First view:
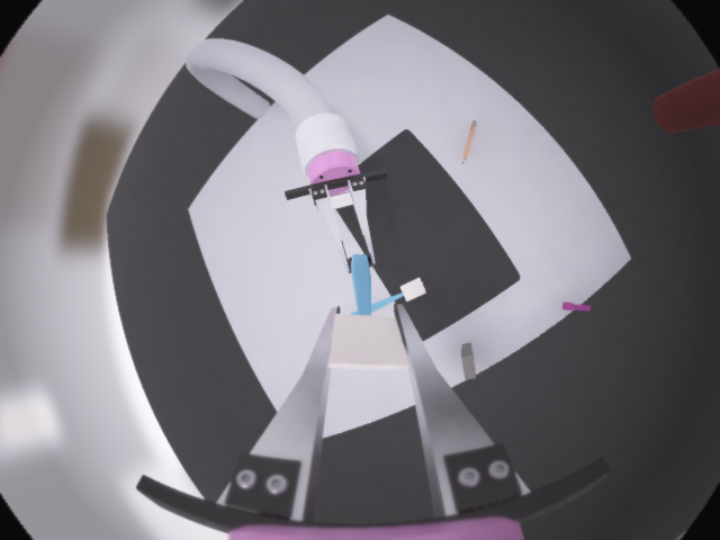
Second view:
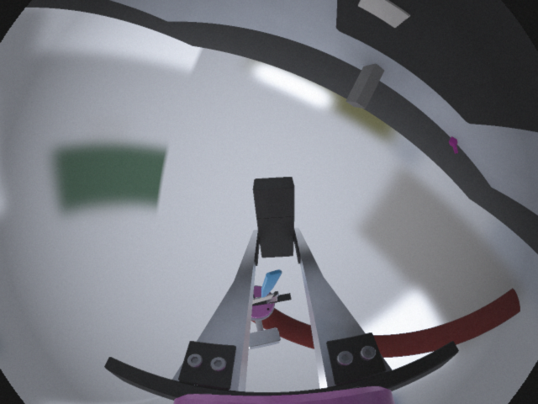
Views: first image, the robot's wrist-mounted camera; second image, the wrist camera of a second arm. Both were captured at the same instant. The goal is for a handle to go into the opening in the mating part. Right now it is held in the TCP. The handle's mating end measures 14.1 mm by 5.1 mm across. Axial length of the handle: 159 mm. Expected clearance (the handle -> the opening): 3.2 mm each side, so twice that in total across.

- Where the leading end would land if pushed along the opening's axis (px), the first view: (357, 258)
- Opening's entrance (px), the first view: (361, 261)
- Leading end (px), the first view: (359, 256)
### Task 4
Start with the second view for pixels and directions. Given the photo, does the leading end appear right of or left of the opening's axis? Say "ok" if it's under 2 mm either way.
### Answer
Left
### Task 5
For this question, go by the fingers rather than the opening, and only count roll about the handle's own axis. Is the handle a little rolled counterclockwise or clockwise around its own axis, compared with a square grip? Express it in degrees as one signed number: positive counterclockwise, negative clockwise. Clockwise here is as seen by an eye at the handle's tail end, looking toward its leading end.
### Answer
-7
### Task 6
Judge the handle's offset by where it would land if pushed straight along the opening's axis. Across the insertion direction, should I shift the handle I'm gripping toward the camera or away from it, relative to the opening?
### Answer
I should shift it away from the camera.
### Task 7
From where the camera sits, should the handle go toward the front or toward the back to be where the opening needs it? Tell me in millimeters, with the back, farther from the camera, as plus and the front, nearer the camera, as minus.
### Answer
+4.2 mm
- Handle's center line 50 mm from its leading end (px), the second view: (268, 285)
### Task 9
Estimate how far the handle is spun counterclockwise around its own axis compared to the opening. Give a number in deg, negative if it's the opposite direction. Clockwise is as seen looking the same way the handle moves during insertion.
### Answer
-18
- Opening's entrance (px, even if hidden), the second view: (277, 250)
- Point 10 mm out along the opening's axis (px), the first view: (362, 260)
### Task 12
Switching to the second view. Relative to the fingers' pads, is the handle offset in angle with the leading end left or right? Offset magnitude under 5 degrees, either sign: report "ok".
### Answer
ok
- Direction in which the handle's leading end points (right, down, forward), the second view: [0.09, -0.59, -0.80]
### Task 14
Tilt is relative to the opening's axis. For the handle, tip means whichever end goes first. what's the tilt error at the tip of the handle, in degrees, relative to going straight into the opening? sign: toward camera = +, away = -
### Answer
+20°
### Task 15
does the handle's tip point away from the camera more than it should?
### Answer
no
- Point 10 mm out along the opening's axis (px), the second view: (277, 258)
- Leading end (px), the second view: (274, 272)
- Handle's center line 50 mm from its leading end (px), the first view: (361, 273)
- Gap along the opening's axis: 22.2 mm
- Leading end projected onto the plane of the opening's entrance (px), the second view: (273, 254)
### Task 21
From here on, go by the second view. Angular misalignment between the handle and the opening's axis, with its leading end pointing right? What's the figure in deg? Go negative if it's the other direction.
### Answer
9
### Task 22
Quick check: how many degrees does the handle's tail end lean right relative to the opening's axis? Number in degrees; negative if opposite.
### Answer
-9
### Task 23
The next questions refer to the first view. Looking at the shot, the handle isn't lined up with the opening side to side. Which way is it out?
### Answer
Left
